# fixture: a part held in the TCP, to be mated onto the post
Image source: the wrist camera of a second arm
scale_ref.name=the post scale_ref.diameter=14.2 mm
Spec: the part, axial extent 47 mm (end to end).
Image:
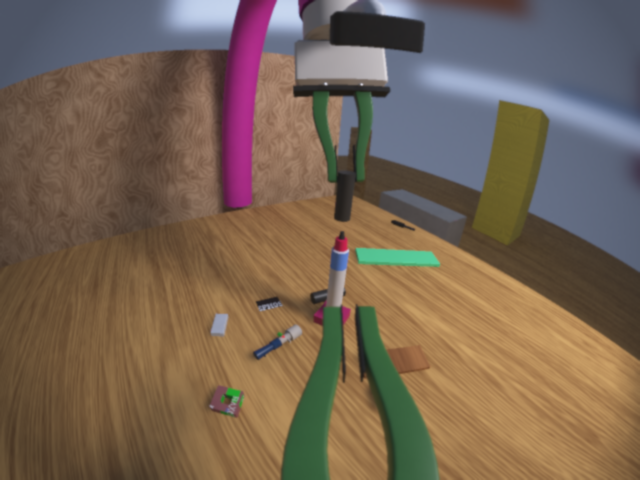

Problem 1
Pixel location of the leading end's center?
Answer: x=342, y=218

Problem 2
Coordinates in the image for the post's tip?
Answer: x=342, y=231

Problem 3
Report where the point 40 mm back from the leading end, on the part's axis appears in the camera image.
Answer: x=346, y=180

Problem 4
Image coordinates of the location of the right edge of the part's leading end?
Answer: x=350, y=219

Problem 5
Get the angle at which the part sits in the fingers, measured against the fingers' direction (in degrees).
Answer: 18°

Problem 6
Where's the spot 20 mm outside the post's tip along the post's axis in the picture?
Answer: x=344, y=213

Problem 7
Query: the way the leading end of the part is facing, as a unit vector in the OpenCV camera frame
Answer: [-0.08, 0.88, 0.46]

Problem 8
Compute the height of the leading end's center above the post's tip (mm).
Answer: 15.8 mm

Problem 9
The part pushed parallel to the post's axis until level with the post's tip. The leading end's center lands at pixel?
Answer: x=340, y=233

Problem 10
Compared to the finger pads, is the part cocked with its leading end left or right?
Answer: left

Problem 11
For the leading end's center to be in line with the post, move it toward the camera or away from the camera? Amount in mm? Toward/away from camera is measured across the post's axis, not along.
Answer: Unclear from this view: probably between 1.0 mm away and 12.0 mm away. I'd look again from closer, or from another side.

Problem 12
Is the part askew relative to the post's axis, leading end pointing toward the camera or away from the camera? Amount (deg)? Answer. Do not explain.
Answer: 0°
